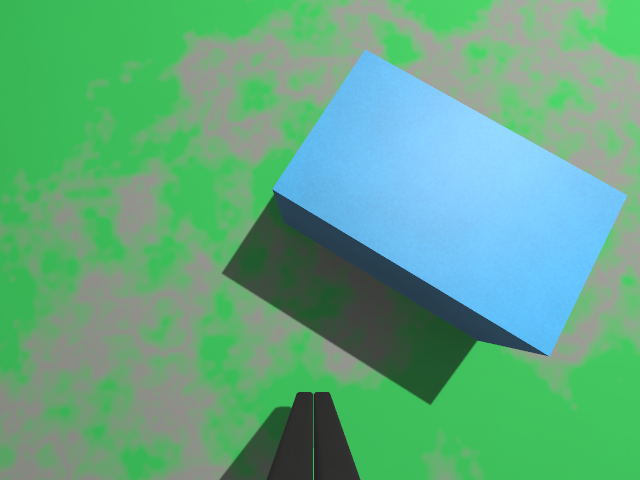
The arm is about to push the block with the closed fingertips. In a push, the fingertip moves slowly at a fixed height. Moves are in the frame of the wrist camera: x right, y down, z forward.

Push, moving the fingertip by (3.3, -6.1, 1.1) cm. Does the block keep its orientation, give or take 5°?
No
